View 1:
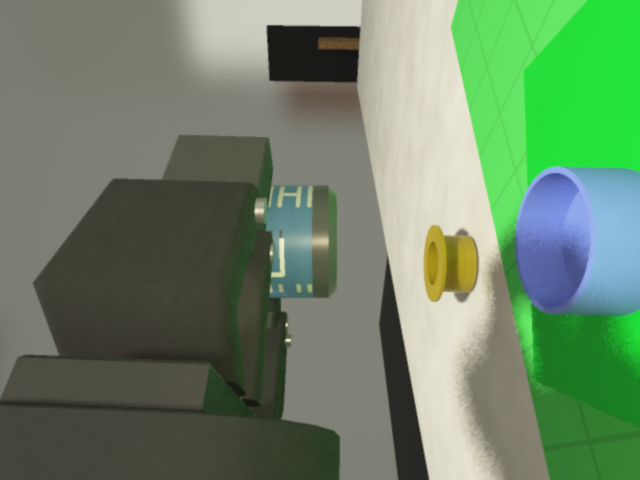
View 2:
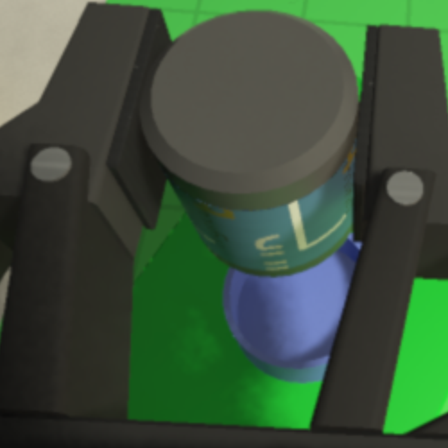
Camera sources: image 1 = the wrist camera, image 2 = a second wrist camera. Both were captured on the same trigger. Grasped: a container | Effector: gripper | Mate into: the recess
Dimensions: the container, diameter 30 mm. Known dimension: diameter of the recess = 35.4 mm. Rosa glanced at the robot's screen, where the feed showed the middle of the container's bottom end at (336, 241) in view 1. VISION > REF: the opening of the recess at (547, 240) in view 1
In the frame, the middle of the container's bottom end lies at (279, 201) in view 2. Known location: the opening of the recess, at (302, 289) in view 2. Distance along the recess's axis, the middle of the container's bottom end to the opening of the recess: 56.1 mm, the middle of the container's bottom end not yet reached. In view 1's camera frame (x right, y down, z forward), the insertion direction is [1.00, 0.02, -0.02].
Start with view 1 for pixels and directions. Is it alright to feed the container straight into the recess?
Yes. It's lined up and straight, so guide it straight in.
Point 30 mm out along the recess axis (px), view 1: (434, 237)
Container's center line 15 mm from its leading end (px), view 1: (280, 241)
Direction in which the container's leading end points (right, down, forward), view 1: [1.00, 0.00, -0.03]
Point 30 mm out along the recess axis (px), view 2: (293, 245)
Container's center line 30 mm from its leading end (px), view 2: (257, 118)
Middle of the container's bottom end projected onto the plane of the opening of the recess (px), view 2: (298, 295)
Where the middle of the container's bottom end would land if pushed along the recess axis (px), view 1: (548, 246)
